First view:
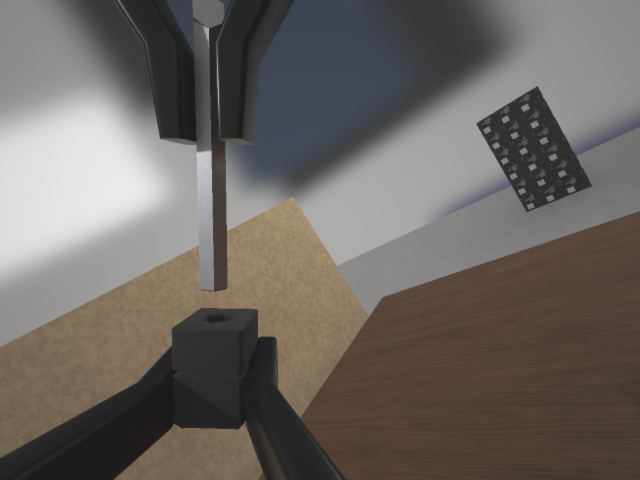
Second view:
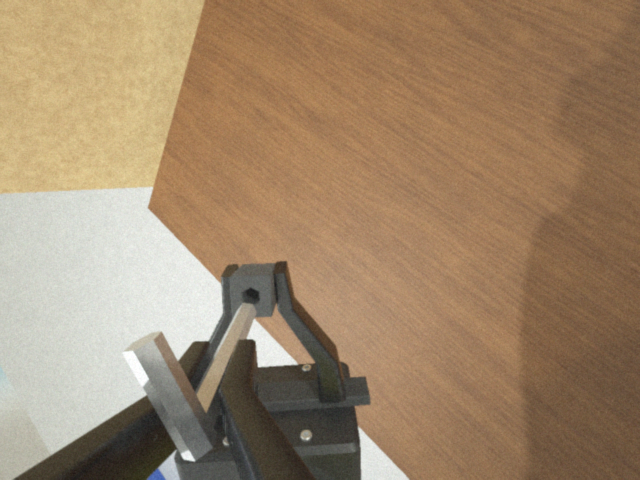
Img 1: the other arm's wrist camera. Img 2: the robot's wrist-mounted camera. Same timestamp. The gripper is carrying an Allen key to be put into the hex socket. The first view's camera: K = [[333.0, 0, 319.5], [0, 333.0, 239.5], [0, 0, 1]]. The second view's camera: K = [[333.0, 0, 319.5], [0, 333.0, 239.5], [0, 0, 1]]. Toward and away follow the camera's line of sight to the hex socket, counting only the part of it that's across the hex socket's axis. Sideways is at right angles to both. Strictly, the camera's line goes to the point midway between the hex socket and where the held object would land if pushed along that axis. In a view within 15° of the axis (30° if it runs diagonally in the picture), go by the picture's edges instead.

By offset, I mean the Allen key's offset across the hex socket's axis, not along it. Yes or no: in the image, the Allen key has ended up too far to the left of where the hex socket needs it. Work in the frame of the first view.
Yes
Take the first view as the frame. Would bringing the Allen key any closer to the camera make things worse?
Yes
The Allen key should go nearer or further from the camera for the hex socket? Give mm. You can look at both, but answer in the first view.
Further, 2.5 mm.
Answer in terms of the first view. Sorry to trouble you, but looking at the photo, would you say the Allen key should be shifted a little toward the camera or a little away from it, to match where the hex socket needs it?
away
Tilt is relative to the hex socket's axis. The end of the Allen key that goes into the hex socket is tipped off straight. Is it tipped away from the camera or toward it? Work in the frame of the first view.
away
